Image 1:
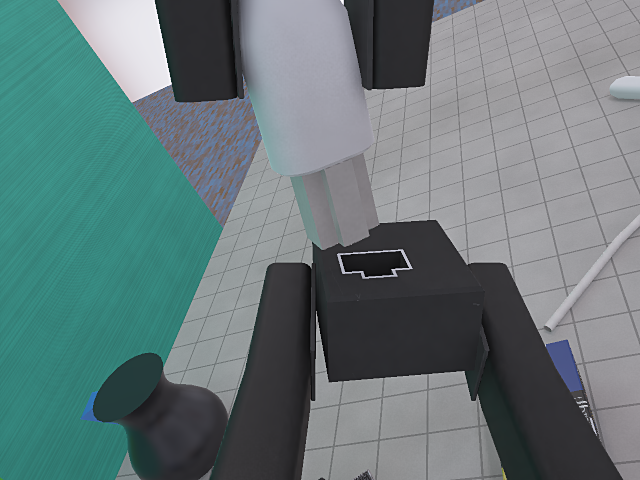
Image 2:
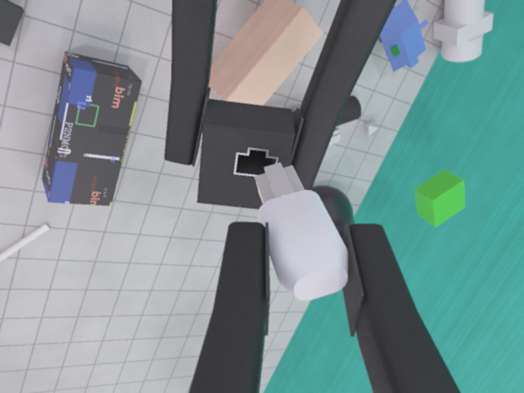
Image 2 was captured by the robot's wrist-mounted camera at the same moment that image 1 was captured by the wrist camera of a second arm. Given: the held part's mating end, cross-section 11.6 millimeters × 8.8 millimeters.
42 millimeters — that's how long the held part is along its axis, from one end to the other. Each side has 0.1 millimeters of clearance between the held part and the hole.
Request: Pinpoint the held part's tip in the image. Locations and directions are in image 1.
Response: (343, 232)
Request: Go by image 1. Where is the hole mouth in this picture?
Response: (373, 261)
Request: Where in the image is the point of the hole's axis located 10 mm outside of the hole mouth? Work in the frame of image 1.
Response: (374, 212)
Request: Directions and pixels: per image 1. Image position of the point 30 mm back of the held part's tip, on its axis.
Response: (301, 68)
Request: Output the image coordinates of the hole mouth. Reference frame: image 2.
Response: (255, 165)
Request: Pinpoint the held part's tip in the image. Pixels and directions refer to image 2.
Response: (275, 178)
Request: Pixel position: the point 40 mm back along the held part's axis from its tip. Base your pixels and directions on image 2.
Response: (317, 276)
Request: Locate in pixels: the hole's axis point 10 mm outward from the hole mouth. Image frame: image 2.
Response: (255, 184)
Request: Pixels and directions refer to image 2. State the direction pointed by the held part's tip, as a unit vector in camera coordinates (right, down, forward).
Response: [-0.23, -0.60, 0.77]
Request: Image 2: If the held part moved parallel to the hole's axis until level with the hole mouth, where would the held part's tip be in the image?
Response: (274, 166)
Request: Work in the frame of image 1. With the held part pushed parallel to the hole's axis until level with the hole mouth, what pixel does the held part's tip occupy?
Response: (343, 264)
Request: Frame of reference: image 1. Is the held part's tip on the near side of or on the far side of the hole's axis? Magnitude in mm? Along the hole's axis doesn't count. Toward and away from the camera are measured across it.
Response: near side, 1.3 mm
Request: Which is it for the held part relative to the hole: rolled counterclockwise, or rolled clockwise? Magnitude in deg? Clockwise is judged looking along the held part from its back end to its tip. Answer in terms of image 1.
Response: counterclockwise, 19.0°
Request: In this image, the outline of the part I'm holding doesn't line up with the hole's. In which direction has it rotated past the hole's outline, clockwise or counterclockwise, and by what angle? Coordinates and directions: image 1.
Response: Counterclockwise, 19.0°.
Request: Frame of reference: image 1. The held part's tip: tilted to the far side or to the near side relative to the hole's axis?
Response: far side
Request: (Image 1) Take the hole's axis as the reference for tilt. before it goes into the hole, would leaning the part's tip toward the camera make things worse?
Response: no
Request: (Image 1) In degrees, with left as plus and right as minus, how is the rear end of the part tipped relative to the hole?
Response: +12.5°
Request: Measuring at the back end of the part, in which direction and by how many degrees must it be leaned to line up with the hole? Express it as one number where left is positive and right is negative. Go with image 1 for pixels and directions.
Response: -12.5°
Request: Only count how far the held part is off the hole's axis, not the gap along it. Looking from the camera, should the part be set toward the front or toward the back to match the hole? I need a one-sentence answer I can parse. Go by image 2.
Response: It should be set toward the front.
